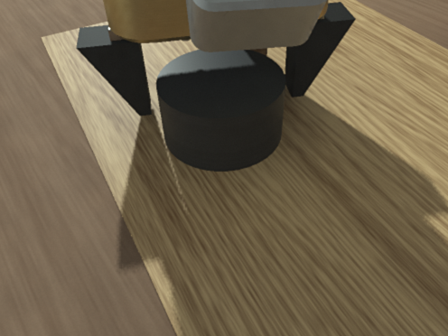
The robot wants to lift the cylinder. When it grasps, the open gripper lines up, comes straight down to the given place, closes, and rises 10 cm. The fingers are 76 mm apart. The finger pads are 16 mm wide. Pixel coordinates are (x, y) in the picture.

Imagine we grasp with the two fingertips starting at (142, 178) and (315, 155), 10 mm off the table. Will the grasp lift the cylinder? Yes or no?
No
